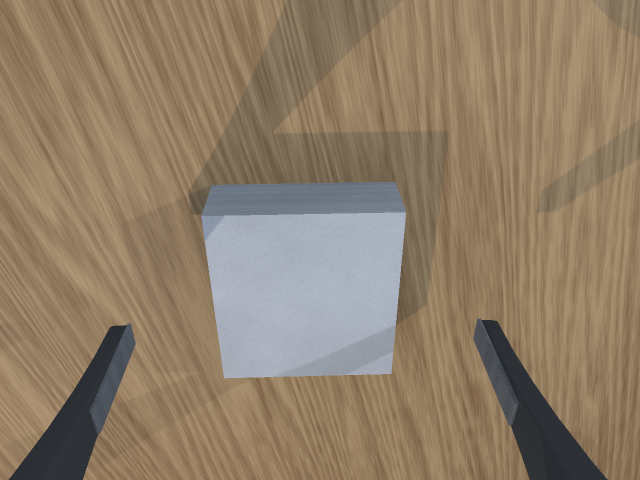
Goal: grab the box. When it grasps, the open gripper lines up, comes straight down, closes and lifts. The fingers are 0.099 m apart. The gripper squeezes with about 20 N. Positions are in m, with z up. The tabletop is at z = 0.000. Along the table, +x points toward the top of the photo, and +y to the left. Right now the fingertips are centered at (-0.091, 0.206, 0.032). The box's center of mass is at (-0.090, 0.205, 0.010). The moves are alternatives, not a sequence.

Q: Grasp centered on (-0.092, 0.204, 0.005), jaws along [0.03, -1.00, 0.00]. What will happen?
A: It's held firmly, and lifts cleanly.

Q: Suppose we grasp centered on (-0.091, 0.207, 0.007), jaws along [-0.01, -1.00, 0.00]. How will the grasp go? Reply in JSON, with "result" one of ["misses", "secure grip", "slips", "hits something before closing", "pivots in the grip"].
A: {"result": "secure grip"}

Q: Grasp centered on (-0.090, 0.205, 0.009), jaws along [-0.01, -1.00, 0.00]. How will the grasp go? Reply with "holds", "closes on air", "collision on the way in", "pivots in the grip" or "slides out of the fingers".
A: holds

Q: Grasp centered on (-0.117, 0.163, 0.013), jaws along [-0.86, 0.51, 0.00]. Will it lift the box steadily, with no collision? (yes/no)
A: no

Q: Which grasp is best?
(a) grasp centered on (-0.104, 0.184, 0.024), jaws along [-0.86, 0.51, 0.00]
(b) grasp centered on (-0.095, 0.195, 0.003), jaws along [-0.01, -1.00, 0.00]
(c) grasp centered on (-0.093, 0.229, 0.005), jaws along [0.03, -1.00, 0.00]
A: (b)
